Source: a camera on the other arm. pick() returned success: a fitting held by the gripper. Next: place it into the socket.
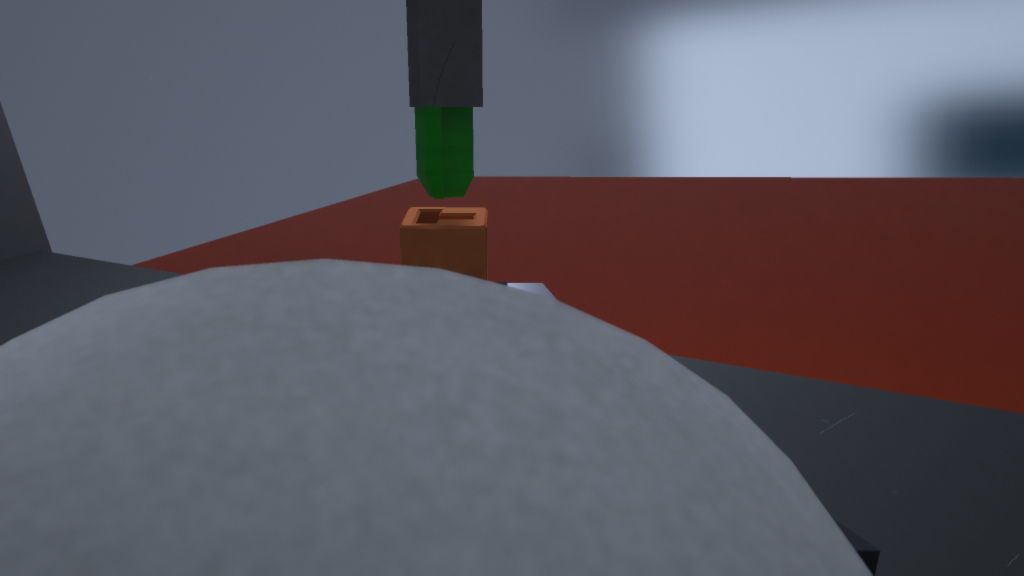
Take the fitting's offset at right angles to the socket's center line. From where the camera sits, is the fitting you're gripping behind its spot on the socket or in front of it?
Behind
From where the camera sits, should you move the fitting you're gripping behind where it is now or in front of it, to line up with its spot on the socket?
In front
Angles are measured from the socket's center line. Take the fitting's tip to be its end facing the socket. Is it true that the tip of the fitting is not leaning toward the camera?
No
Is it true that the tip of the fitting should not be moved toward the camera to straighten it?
Yes
